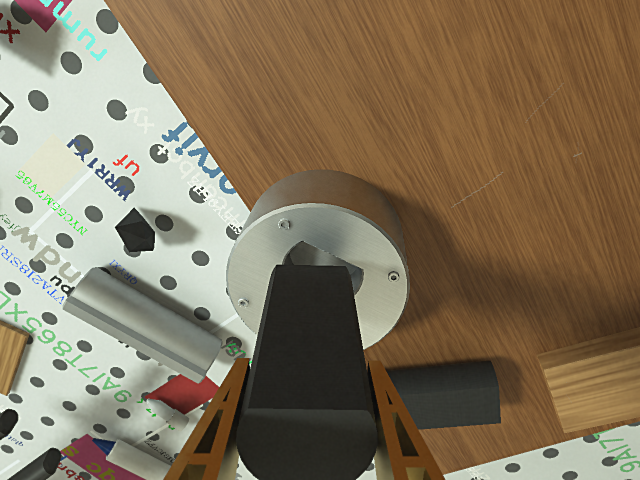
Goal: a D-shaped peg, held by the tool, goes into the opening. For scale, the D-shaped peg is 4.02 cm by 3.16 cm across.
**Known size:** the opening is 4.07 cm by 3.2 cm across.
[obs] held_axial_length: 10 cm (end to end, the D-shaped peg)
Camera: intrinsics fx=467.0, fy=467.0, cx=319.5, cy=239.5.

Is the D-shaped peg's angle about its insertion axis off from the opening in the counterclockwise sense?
Yes.
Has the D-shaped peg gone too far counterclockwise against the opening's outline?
Yes
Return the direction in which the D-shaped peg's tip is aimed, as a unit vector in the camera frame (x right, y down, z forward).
[-0.01, -0.35, 0.94]
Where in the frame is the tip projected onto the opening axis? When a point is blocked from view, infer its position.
(319, 290)
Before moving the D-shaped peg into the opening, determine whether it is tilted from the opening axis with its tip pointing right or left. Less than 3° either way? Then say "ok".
Left
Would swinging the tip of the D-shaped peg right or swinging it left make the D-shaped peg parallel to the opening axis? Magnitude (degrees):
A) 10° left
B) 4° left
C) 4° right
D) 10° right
C
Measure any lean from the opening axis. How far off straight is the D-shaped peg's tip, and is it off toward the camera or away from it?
9°, away from the camera
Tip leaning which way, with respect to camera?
Away from the camera.
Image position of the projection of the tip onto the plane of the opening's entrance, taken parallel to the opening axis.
(313, 270)
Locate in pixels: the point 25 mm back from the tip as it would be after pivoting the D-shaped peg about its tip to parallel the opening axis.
(304, 318)
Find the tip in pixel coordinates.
(310, 287)
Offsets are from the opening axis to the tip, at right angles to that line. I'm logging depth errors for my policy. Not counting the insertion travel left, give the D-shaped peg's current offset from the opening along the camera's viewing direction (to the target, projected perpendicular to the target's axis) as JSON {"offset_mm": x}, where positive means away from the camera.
{"offset_mm": -1}
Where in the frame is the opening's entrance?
(322, 273)
